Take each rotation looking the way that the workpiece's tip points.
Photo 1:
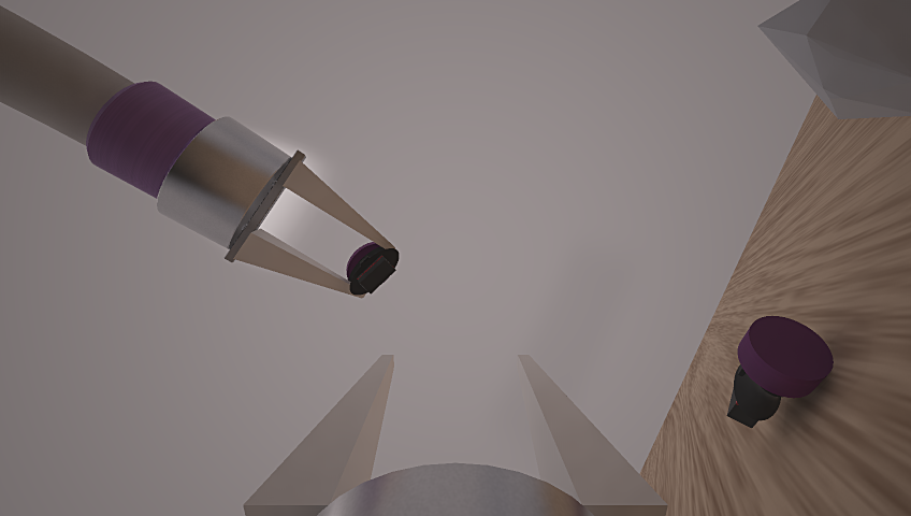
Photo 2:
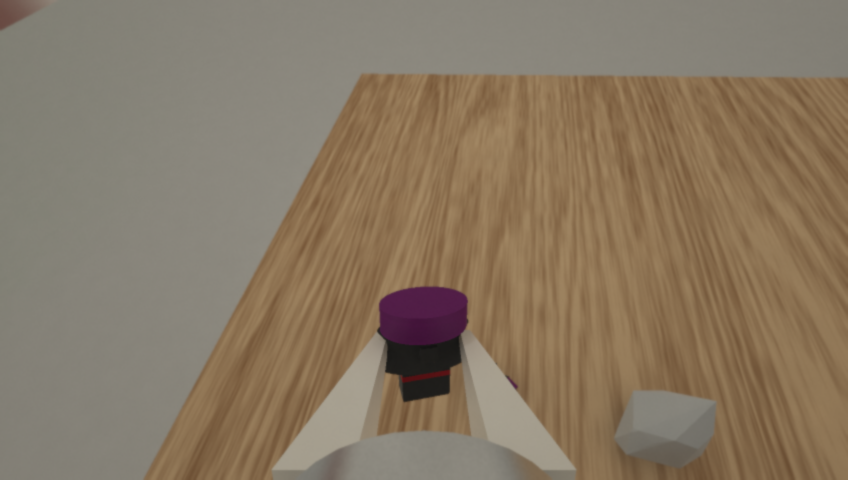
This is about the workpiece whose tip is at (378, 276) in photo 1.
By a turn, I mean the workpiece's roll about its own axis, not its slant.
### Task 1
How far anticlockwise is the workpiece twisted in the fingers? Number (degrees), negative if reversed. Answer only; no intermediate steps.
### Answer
14
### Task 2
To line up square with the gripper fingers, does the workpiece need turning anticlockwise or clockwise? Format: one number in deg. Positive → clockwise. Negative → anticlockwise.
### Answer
14
